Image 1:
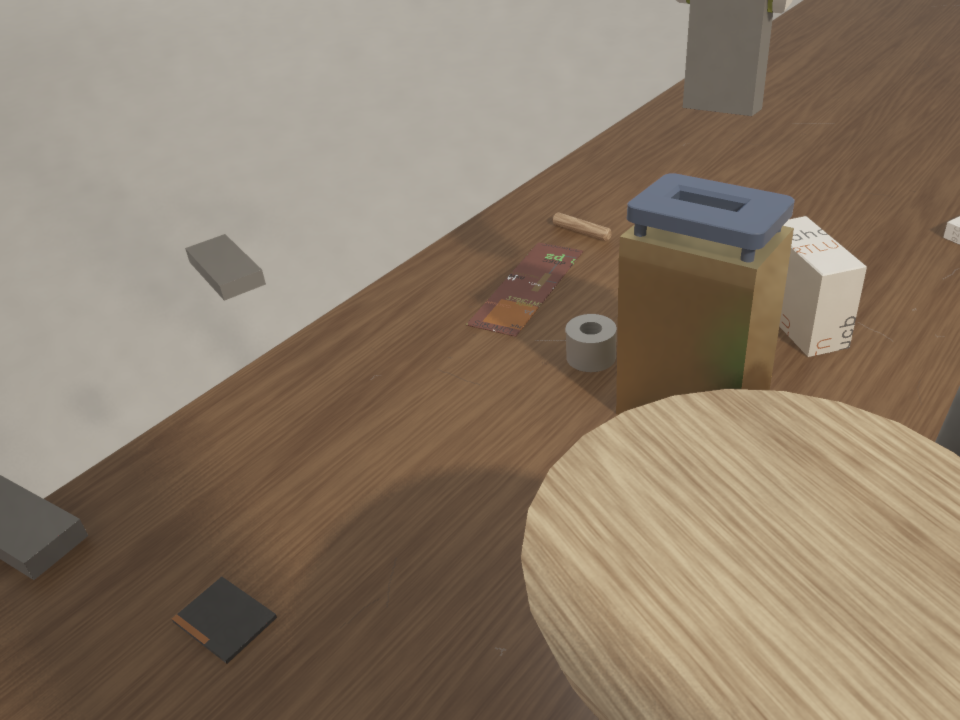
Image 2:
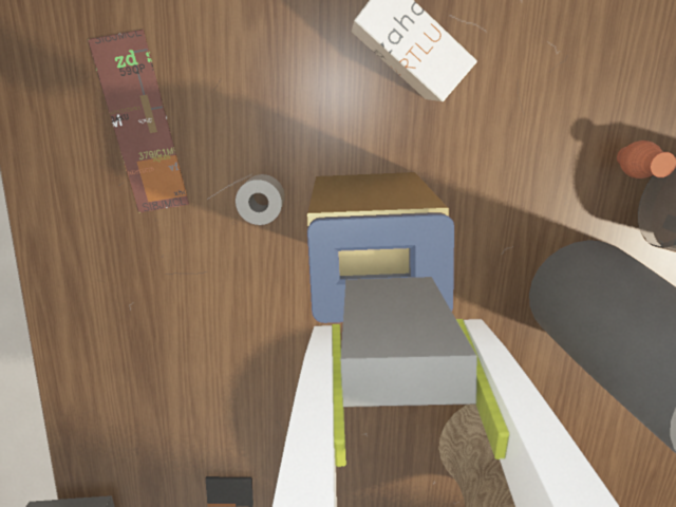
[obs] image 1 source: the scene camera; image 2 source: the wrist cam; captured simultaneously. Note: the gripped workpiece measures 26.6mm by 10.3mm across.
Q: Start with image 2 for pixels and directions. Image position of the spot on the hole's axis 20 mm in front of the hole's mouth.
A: x=379, y=280

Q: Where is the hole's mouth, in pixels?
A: x=375, y=265

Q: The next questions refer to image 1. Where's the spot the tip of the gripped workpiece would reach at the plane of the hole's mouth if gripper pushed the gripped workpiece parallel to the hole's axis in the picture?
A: x=711, y=198

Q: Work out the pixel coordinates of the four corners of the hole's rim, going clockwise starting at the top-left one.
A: x=668, y=195, x=680, y=186, x=746, y=199, x=735, y=209

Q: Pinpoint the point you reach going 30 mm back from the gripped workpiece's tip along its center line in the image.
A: x=729, y=23

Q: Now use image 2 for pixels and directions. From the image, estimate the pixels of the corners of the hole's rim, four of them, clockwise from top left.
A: x=338, y=252, x=411, y=249, x=411, y=277, x=339, y=280

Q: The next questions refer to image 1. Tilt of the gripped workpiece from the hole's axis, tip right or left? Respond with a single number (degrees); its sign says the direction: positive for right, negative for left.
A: 1

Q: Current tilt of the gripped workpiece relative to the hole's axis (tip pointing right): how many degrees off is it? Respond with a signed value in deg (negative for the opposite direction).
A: 1

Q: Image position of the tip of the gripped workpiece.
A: x=721, y=108

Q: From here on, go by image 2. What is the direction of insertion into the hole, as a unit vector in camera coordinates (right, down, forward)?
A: [0.00, -0.23, 0.97]

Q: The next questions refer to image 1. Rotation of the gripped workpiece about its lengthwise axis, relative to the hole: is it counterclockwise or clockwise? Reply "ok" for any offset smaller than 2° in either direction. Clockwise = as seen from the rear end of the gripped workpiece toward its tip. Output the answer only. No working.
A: ok

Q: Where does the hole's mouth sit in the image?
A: x=707, y=197

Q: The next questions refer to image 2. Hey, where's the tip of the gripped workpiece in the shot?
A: x=388, y=294

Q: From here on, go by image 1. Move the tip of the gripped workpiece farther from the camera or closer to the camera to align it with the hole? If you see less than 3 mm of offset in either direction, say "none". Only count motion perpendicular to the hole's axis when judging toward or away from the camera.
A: none

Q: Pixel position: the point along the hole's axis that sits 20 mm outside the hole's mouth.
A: x=712, y=148

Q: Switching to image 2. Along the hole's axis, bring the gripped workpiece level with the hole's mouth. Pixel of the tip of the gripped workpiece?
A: x=379, y=264

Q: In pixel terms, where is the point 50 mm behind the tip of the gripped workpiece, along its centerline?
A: x=404, y=362

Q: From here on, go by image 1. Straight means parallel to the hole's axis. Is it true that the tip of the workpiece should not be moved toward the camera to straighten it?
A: Yes

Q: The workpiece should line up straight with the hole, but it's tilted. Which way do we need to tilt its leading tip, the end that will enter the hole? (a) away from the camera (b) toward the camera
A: a

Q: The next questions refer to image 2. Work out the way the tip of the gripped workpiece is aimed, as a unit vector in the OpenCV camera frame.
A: [0.03, -0.22, 0.98]

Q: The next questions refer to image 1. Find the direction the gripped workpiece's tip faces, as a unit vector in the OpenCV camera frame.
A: [0.05, 0.86, 0.52]

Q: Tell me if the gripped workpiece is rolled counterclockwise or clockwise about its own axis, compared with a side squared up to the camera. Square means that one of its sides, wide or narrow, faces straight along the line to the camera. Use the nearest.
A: Clockwise
